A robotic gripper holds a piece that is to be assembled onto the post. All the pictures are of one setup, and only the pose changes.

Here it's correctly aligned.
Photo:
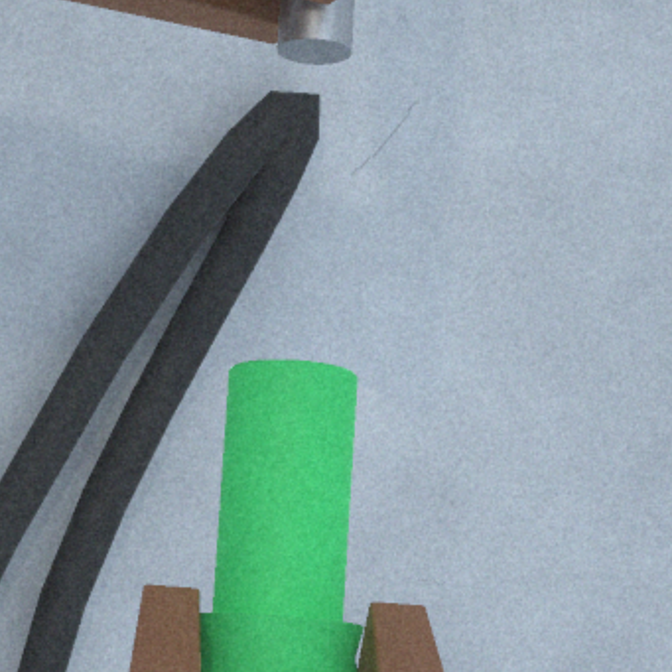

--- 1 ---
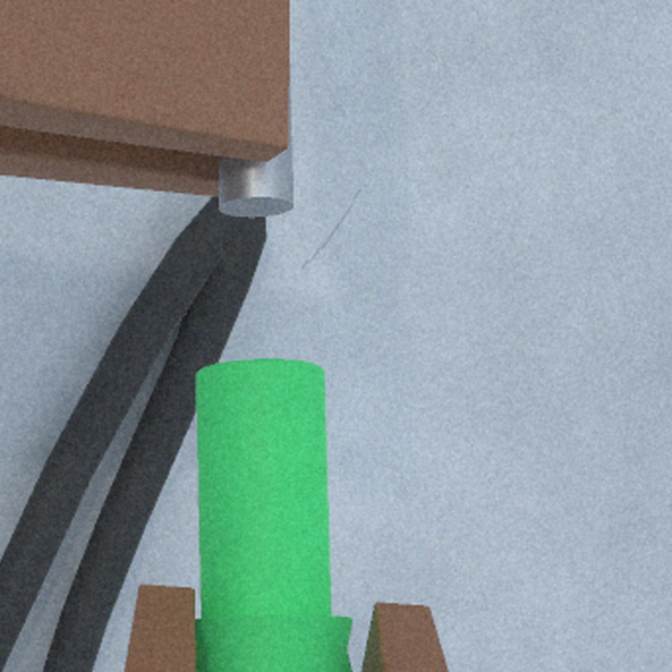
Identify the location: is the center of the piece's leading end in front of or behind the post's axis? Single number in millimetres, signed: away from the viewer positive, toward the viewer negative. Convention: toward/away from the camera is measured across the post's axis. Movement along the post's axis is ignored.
-0.1
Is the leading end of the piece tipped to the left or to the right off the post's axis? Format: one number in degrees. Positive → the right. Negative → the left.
0

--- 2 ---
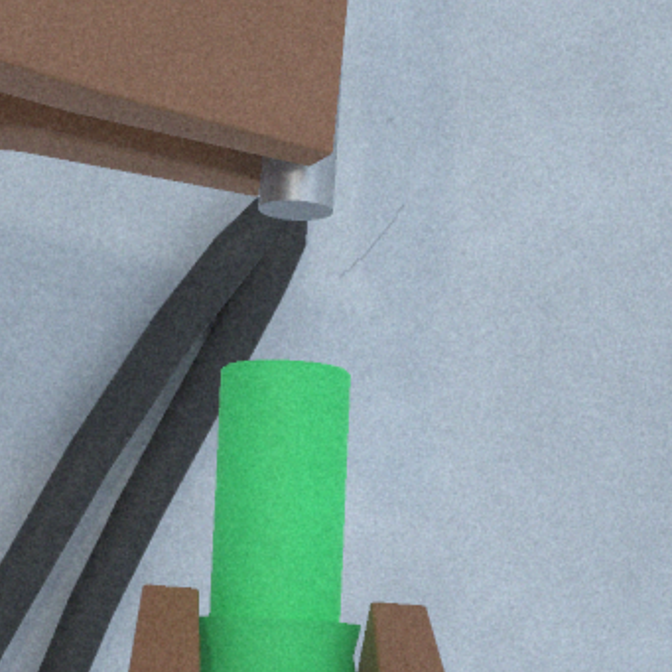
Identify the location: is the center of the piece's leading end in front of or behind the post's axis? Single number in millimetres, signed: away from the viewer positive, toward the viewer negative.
-1.4
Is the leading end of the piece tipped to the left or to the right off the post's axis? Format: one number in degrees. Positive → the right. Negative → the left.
-1

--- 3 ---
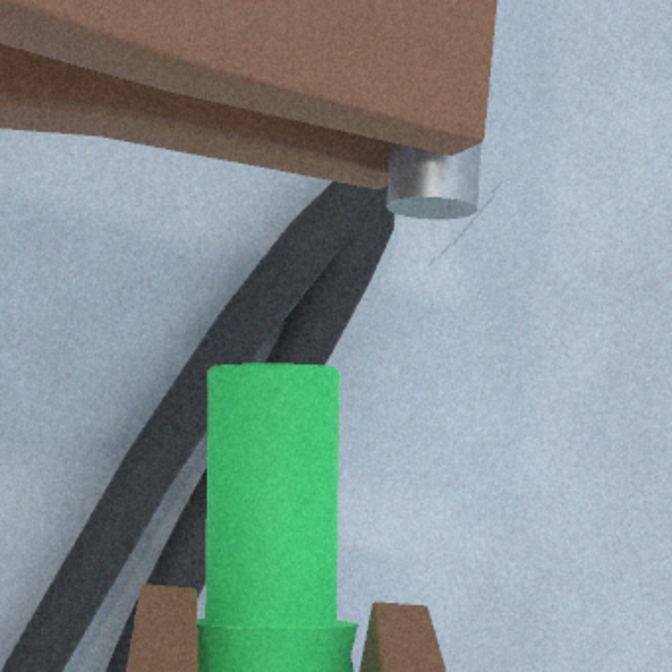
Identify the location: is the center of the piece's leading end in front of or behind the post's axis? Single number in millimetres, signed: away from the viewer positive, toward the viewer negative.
24.9
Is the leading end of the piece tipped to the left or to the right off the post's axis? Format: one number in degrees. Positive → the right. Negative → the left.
-3

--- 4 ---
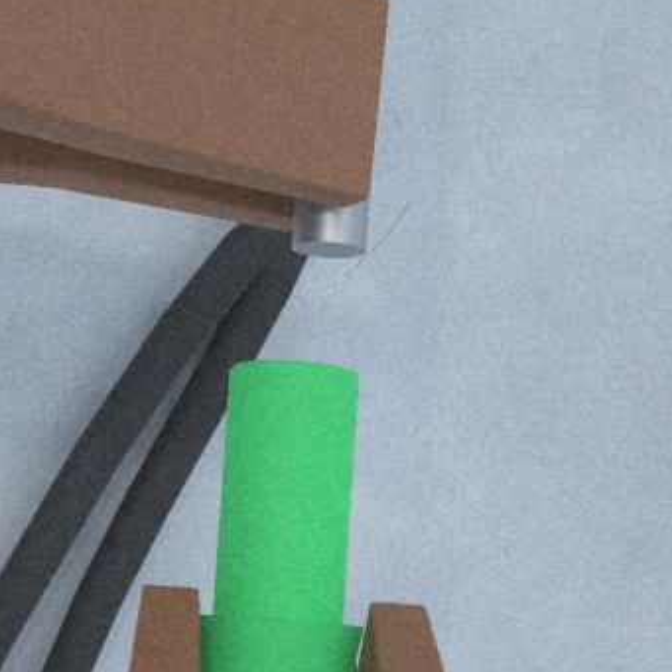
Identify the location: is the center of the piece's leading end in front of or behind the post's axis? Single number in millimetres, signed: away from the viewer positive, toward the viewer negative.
-3.5
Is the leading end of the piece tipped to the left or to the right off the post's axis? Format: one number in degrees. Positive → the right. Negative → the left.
0

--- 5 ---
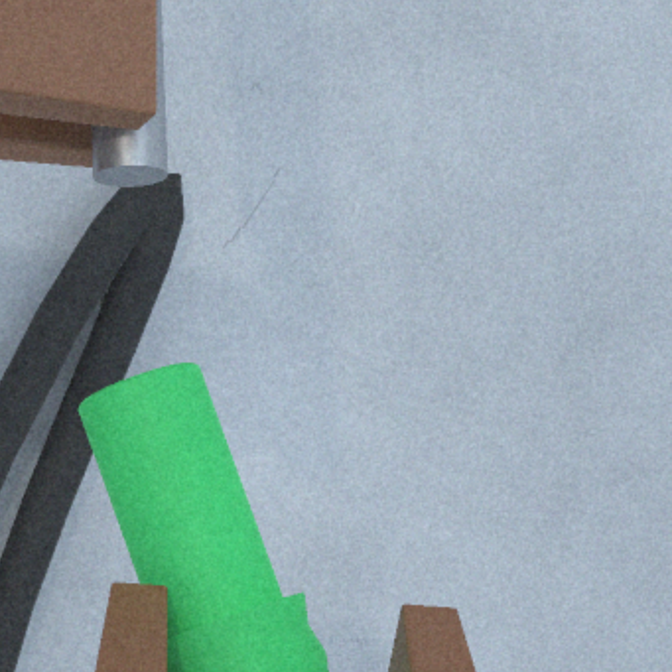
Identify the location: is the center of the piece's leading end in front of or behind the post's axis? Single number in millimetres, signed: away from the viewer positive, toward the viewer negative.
1.2
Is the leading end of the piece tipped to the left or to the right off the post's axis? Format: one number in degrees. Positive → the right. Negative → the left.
-17

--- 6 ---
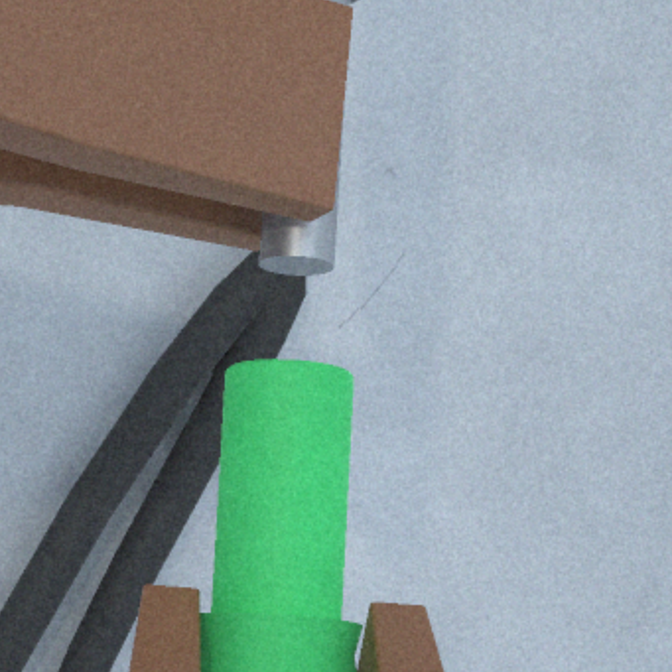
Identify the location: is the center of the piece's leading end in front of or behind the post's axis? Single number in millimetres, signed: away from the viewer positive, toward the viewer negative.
0.1
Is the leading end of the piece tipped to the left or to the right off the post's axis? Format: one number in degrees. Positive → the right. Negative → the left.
0
